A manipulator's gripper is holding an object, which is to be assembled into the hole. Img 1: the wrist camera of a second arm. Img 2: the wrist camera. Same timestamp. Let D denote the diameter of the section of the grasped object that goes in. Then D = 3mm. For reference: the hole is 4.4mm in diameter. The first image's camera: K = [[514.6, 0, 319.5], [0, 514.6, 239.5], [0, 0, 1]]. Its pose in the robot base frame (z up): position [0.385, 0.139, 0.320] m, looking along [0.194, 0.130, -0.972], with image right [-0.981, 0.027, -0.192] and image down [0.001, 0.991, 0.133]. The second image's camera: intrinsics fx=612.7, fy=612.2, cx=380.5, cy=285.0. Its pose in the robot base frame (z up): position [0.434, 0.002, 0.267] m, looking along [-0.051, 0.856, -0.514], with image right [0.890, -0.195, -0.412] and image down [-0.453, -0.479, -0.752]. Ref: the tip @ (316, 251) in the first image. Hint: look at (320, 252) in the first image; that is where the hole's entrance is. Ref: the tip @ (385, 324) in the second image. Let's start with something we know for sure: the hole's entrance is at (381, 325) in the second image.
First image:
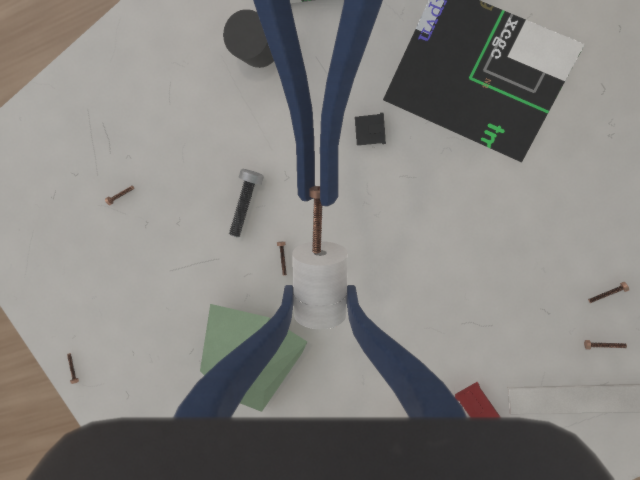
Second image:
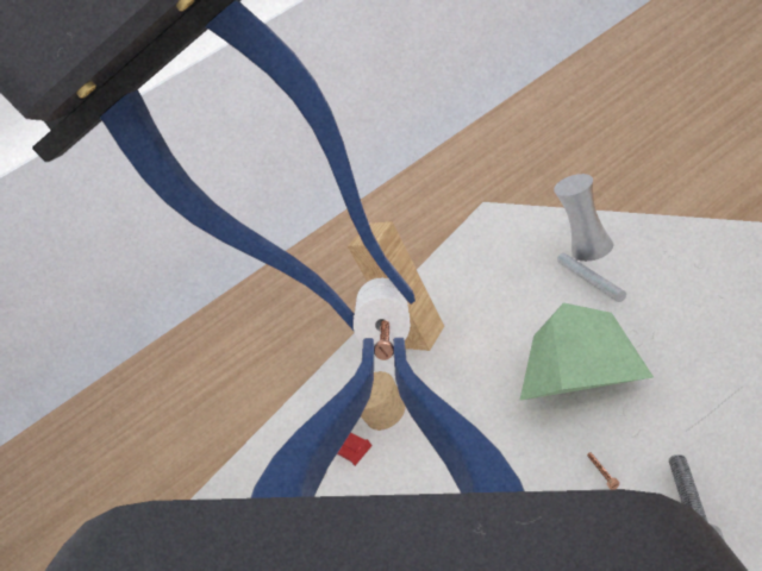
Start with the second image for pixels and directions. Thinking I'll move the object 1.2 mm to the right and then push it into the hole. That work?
No. That move goes the wrong way. Move the object 1.2 mm to the left. Then slide it straight in.
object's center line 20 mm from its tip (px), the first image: (318, 194)
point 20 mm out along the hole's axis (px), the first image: (320, 195)
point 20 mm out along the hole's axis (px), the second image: (381, 348)
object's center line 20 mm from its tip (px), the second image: (383, 349)
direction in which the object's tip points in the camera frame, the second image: [0.03, -0.30, 0.95]
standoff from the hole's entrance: 0.2 mm
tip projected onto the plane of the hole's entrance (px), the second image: (385, 324)
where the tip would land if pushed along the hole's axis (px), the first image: (316, 252)
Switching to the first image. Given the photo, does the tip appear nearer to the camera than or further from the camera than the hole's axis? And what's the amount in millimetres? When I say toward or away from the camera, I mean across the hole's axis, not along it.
further, 0.5 mm
